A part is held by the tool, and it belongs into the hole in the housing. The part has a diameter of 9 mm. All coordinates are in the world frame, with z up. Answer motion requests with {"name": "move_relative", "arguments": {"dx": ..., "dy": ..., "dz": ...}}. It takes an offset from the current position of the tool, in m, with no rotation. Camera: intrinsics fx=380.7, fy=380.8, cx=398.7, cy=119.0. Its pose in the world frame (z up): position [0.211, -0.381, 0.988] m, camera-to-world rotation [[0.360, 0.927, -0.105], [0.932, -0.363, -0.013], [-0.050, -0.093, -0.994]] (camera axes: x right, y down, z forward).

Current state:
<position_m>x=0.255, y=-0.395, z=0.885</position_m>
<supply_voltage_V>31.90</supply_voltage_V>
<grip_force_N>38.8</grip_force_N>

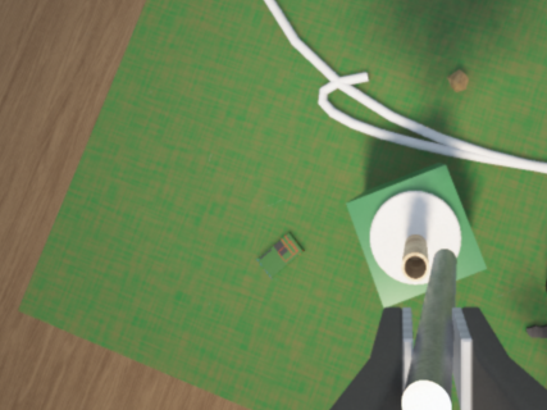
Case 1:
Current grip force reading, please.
38.8 N

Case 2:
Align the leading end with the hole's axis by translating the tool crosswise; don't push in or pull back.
{"name": "move_relative", "arguments": {"dx": 0.003, "dy": -0.013, "dz": 0.000}}
